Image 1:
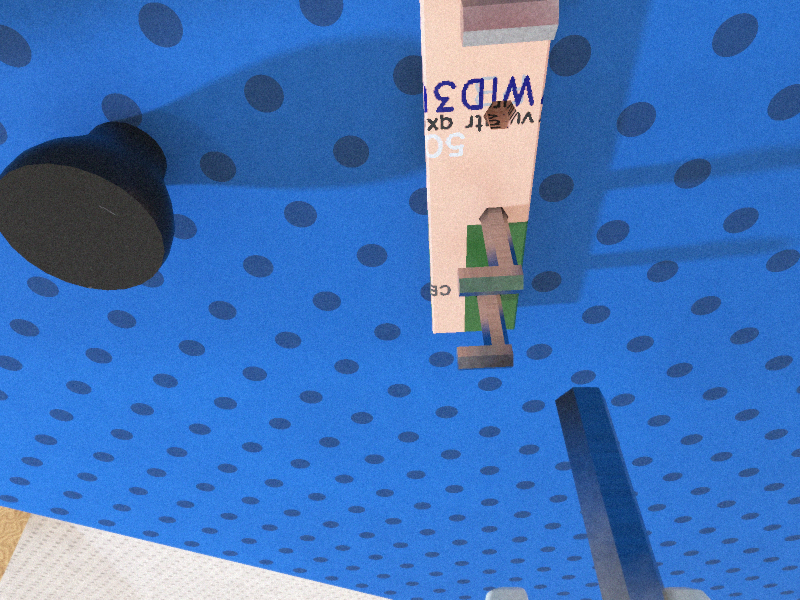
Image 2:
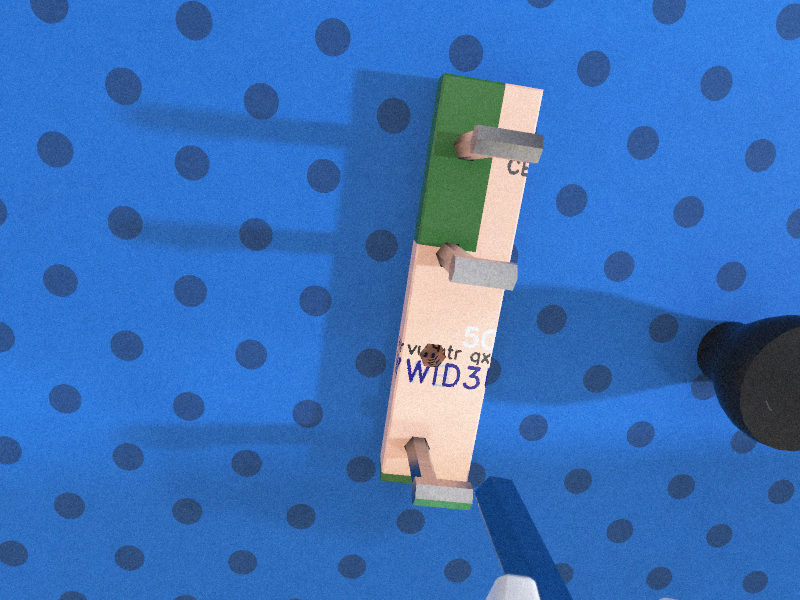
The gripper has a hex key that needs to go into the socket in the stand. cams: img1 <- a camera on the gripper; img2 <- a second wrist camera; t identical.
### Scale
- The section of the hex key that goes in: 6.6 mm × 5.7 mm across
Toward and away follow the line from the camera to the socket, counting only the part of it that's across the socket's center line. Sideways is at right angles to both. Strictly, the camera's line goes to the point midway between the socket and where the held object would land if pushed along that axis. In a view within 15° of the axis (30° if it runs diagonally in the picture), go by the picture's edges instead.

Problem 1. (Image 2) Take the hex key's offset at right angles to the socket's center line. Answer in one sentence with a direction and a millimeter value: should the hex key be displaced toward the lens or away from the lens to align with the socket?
It should be displaced 2 mm away from the lens.

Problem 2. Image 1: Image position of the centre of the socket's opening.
(500, 115)

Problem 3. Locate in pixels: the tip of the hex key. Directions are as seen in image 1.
(579, 397)

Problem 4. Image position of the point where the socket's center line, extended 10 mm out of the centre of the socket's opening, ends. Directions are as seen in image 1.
(507, 139)

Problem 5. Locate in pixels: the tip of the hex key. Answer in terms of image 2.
(495, 493)

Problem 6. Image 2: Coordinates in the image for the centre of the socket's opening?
(432, 355)

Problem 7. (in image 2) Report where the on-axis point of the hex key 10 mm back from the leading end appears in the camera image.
(514, 537)

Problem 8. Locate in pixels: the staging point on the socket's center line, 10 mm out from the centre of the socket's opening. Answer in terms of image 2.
(438, 368)

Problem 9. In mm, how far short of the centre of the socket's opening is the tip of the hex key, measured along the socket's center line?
71 mm

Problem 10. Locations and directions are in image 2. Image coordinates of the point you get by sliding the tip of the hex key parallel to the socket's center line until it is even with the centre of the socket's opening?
(430, 346)

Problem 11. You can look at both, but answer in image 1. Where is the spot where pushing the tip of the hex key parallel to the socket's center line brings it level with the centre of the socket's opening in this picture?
(504, 125)
